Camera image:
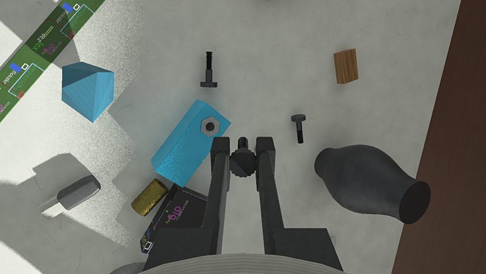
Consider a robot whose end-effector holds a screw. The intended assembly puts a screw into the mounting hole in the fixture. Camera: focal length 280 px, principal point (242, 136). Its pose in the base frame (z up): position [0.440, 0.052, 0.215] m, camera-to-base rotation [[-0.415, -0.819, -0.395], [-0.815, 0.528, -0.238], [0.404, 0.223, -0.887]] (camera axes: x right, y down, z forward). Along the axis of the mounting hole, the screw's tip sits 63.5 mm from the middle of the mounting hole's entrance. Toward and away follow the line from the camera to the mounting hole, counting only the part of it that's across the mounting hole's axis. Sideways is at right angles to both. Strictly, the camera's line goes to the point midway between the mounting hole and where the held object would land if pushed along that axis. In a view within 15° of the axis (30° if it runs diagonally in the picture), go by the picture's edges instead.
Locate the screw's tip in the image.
(243, 141)
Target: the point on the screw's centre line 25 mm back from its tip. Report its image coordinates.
(243, 161)
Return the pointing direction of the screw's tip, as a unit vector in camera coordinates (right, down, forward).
[0.00, -0.39, 0.92]
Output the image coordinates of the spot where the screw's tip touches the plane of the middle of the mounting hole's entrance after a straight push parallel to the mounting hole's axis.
(210, 122)
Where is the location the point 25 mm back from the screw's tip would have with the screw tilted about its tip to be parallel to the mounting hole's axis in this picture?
(263, 152)
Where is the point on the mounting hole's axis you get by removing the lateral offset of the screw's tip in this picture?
(243, 147)
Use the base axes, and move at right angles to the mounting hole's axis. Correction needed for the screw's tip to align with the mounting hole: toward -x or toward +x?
-x
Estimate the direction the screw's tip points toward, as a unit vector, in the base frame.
[-0.04, -0.43, -0.90]
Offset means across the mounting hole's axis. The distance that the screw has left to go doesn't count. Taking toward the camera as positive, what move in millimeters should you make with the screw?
-2.4 mm
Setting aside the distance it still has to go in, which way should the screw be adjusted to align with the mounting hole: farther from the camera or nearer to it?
Farther
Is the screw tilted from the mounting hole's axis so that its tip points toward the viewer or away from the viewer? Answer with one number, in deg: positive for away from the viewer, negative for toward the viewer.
+15
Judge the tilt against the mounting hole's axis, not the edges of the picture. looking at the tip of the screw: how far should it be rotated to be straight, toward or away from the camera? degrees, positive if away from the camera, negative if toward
-15°
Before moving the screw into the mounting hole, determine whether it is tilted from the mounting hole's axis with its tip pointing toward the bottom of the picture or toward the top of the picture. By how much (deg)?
Up, 21 deg
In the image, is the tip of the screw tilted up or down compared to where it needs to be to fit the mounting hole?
up
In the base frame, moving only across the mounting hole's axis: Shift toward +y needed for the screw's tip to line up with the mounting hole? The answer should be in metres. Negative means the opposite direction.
+0.0017
